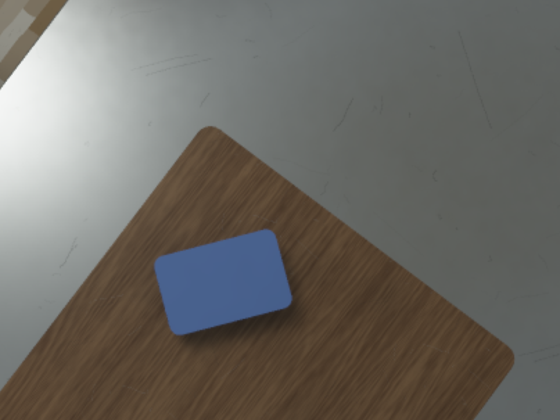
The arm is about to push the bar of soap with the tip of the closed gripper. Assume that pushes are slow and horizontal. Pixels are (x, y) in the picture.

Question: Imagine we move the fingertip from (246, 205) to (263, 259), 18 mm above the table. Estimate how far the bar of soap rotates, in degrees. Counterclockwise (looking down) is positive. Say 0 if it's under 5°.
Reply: -23
